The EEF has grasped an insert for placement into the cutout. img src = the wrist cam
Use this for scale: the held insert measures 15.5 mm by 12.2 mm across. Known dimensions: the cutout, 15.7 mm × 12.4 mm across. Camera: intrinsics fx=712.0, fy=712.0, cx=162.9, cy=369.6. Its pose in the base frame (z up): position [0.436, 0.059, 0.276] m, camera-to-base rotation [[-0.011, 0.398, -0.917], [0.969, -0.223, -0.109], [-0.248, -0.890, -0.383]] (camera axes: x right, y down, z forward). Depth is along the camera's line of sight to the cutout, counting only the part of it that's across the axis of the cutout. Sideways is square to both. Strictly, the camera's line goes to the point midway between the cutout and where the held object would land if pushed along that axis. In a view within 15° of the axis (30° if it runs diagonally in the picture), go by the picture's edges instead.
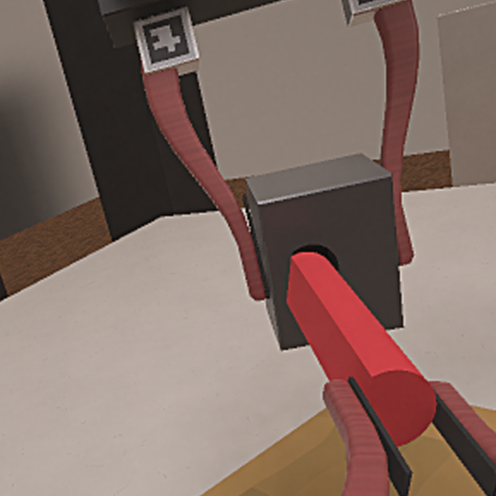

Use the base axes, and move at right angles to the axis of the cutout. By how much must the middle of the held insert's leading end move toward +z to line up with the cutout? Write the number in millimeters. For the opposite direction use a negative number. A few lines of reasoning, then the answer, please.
Move to the right ≈ 2.6 mm, along [0.02, 0.95, 0.30]
Move further from the camera ≈ 3.8 mm, along [-0.04, 0.30, -0.95]
z: 2.6 × 0.3 + 3.8 × -0.95 = -2.8 mm
=> -2.8
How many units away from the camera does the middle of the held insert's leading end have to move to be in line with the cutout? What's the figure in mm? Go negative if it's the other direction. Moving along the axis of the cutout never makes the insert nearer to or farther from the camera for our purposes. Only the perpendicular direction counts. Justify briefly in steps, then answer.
Leading end at (305, 280), cutout at (311, 271)
Gap along the axis ≈ 13.8 mm
Pushed straight in, it lands at (297, 264)
Its miss has a component of 12.5 px nearer to the camera
Scale that way ≈ 3.28 px/mm
Offset = 12.5 / 3.28 = 3.8 mm
=> 3.8
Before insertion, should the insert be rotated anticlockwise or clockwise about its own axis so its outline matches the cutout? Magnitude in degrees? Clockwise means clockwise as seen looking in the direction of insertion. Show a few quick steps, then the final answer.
Across its leading end, its midline runs from (282, 279) to (327, 280)
Matched to the cutout, that would run from (282, 284) to (327, 275)
So it's rolled about 14° clockwise
=> 14 degrees anticlockwise
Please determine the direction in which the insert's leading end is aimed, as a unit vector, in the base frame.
[-1.00, -0.03, 0.03]
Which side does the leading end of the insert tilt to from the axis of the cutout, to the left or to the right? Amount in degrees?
2 degrees left
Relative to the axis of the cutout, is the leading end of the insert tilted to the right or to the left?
Left
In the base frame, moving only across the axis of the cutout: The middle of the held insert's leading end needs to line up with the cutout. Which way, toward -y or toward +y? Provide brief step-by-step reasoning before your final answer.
Move to the right ≈ 2.6 mm, along [0.02, 0.95, 0.30]
Move further from the camera ≈ 3.8 mm, along [-0.04, 0.30, -0.95]
y: 2.6 × 0.95 + 3.8 × 0.3 = 3.6 mm
=> +y
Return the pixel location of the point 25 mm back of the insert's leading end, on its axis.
(327, 312)
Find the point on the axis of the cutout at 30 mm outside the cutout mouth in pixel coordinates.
(332, 308)
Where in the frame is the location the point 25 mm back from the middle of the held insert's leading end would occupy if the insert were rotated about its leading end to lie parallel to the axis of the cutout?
(323, 314)
